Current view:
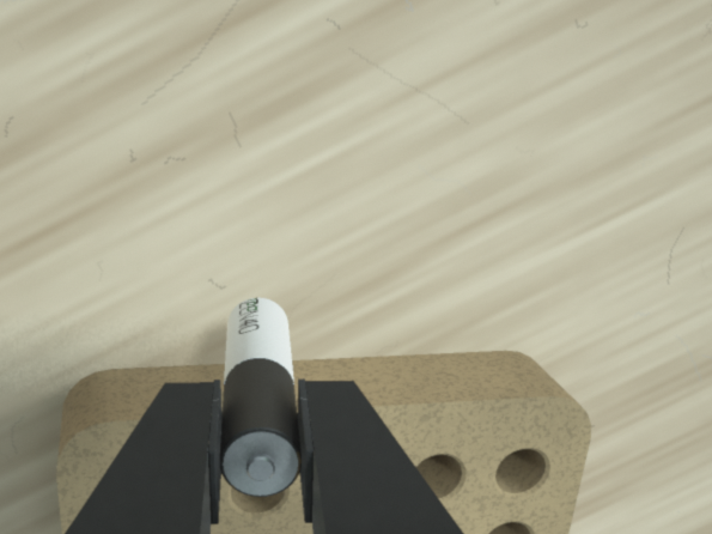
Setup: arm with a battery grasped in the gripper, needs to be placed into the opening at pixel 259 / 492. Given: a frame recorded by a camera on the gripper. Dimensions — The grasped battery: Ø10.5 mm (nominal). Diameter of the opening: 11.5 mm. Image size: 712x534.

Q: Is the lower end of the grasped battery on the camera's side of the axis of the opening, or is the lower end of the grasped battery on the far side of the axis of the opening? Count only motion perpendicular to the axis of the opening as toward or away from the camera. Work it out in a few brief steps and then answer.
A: Tip at (257, 325), opening at (259, 492)
Gap along the axis ≈ 10.1 mm
Pushed straight in, it lands at (249, 303)
Its miss has a component of 182.1 px towards the camera
Scale that way ≈ 4.44 px/mm
Offset = 182.1 / 4.44 = 41.0 mm
So: Camera's side
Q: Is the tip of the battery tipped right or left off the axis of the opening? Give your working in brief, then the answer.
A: Tip at (257, 325)
30 mm back along its center line: (259, 410)
If it were straight, that would be at (291, 408)
The difference has a component of 30.6 px left
At about 7.06 px/mm, that's 30.6 / 7.06 = 4.3 mm
Its back end leans asin(4.3 / 30) = 8° that way, so its tip points right
So: Right
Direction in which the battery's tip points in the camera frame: [-0.02, -0.45, 0.89]
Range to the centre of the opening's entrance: 17.6 cm
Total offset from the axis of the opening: 42.1 mm
